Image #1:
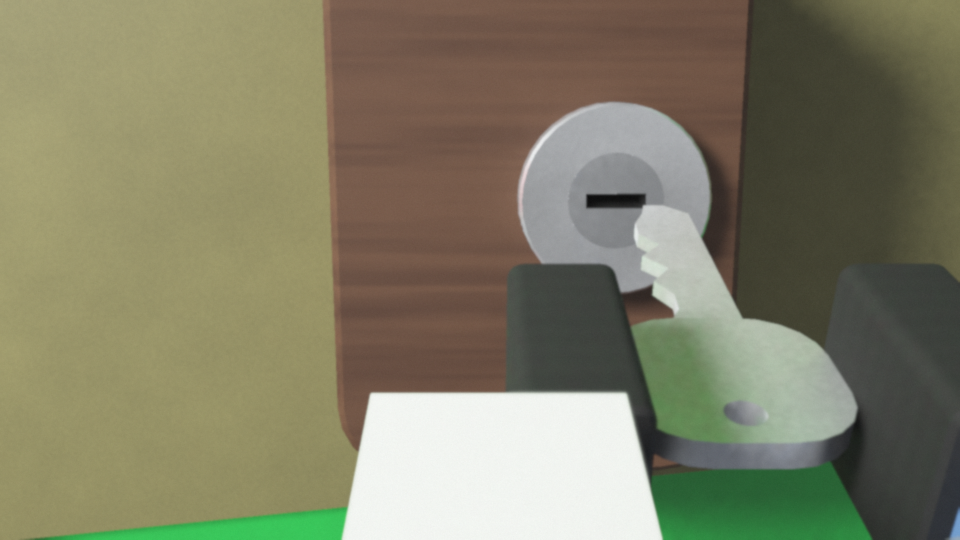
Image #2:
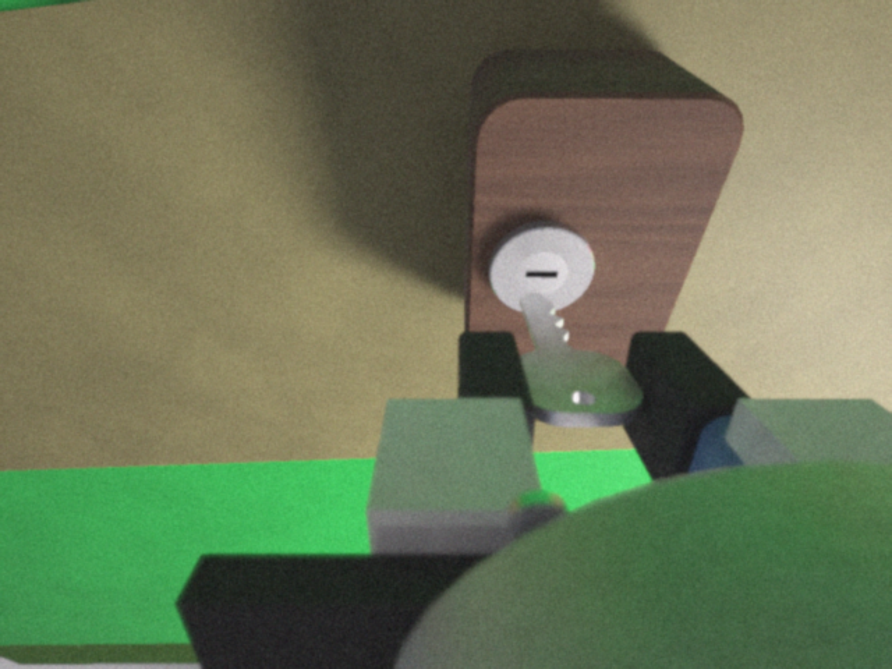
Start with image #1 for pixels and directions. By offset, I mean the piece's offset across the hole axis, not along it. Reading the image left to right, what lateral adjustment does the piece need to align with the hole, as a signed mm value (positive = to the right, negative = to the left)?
-3 mm
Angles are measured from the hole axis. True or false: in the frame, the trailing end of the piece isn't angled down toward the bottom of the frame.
False
